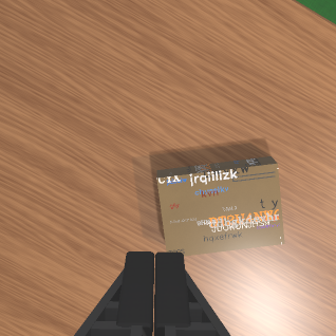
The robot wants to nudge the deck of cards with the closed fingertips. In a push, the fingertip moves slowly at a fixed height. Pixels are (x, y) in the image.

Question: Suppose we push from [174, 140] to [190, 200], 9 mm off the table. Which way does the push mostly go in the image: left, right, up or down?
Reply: down

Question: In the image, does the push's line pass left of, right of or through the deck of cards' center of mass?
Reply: Left of it

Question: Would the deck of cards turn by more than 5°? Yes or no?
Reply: Yes
